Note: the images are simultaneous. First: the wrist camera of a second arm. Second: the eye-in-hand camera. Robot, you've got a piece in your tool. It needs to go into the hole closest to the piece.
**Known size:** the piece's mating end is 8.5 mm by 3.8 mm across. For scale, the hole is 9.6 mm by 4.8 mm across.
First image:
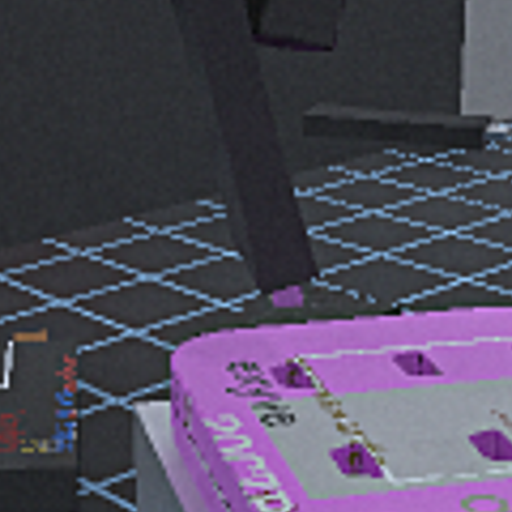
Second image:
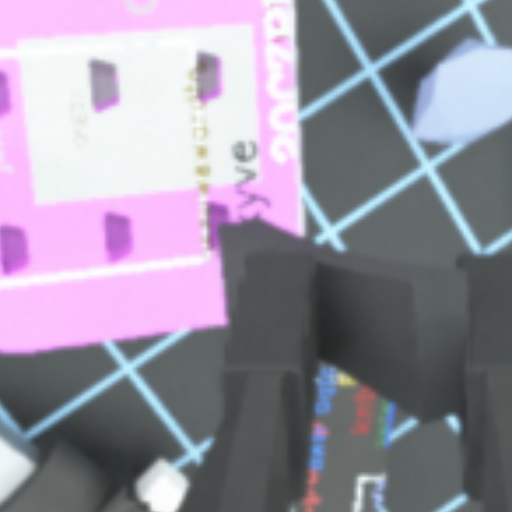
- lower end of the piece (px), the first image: [283, 293]
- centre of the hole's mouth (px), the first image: [290, 376]
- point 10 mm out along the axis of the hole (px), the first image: [291, 307]
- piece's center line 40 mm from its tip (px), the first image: [213, 28]
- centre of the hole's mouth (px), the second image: [219, 225]
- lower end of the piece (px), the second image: [228, 266]
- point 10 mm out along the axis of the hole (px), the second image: [226, 243]
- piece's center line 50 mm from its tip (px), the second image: [377, 321]
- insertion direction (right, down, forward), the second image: [-0.27, -0.24, 0.93]
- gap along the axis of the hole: 11 mm
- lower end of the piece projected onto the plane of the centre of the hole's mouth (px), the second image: [220, 245]
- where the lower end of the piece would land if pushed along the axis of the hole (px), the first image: [282, 365]
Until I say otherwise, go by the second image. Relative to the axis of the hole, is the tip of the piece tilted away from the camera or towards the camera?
away
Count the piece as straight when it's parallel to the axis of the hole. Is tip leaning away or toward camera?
away
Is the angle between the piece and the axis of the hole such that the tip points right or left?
left
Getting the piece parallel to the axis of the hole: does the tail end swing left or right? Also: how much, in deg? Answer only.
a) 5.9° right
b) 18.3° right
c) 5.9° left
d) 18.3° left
d
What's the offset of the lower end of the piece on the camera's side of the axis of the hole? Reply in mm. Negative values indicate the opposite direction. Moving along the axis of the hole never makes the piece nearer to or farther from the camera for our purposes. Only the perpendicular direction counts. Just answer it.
-4
